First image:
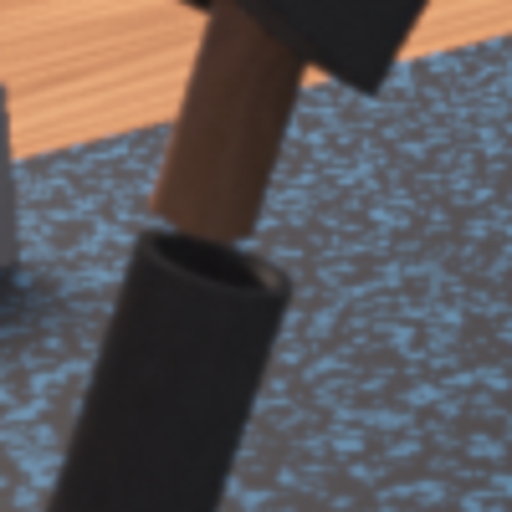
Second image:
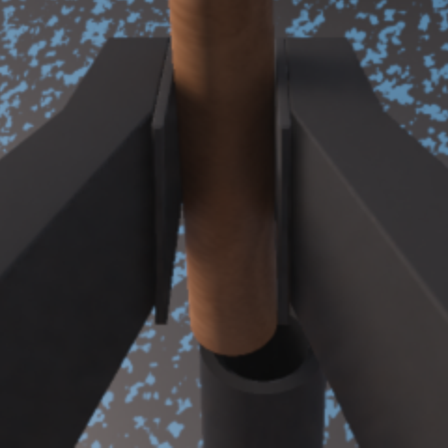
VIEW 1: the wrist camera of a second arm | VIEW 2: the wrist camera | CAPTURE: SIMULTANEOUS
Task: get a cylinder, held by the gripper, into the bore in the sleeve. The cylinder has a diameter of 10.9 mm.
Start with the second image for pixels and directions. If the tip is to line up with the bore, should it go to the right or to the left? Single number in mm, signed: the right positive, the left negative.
3.7

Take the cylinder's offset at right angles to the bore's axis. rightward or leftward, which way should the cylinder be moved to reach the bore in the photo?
rightward
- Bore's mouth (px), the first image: (215, 262)
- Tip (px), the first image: (200, 220)
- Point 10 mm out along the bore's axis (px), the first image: (247, 167)

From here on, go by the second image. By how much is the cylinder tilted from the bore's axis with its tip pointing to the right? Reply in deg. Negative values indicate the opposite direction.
1

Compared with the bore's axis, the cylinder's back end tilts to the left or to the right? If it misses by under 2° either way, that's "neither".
neither
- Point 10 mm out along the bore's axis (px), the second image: (263, 285)

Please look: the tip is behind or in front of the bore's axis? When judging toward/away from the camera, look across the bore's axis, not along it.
Behind

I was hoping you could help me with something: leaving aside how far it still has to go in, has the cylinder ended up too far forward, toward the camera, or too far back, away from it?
back
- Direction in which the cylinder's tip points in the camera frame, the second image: [0.02, 0.83, 0.56]
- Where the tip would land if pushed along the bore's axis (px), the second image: (234, 333)
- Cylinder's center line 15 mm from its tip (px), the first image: (246, 78)
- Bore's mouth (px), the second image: (263, 339)
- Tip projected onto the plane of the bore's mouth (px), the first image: (191, 246)
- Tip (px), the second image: (233, 319)

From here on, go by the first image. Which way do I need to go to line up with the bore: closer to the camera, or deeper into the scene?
Closer to the camera.
